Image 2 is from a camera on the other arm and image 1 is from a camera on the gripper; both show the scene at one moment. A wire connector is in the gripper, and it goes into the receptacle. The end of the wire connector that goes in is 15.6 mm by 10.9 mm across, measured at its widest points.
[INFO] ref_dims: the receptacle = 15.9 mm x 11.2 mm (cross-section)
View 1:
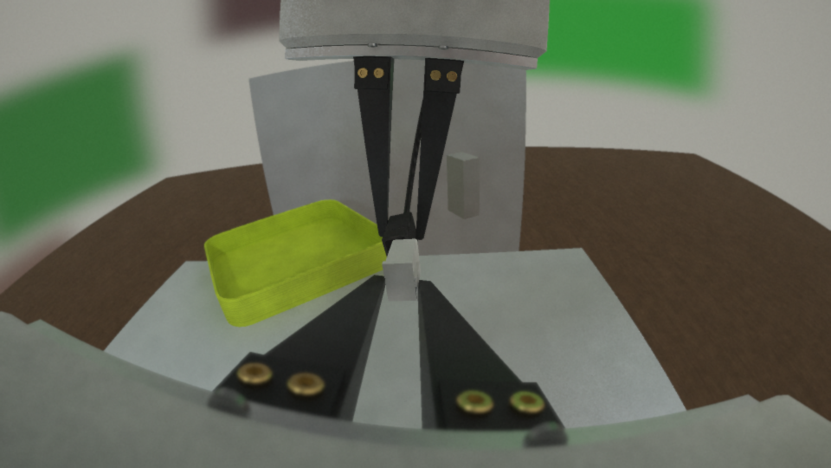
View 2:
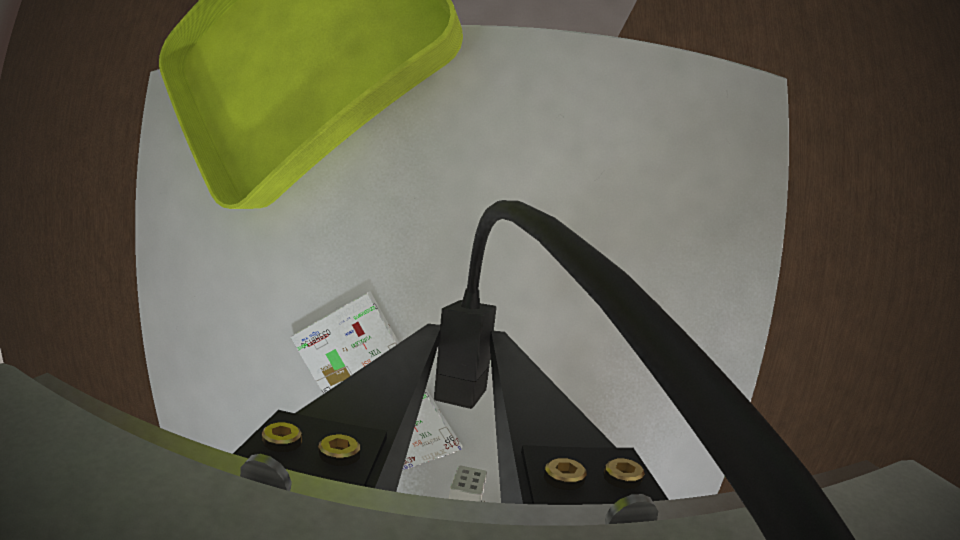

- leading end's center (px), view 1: (406, 255)
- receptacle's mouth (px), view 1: (398, 252)
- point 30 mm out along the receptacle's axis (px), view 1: (391, 283)
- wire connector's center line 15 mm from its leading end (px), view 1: (402, 272)
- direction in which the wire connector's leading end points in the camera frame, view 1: [0.10, -0.42, 0.90]
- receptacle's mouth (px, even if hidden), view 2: (461, 395)
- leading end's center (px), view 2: (469, 479)
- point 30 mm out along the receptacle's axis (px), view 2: (453, 464)
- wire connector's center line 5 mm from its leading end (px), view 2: (467, 489)
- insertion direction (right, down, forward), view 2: [0.11, -0.99, -0.11]
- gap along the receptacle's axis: 26.9 mm
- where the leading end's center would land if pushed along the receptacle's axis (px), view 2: (477, 413)
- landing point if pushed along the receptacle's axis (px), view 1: (411, 230)
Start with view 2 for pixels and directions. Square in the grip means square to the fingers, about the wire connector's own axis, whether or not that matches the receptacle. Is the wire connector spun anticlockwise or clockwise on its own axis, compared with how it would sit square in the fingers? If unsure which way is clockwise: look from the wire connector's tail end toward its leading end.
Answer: anticlockwise
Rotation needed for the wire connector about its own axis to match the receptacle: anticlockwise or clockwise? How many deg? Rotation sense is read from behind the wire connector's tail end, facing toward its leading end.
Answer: 8 deg anticlockwise
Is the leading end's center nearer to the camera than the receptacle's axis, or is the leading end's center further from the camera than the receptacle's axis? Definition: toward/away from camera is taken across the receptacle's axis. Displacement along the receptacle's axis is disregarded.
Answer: nearer
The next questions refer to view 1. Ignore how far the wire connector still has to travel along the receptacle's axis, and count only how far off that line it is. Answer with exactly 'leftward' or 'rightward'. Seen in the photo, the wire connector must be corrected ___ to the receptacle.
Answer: leftward
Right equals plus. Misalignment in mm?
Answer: 4.0 mm
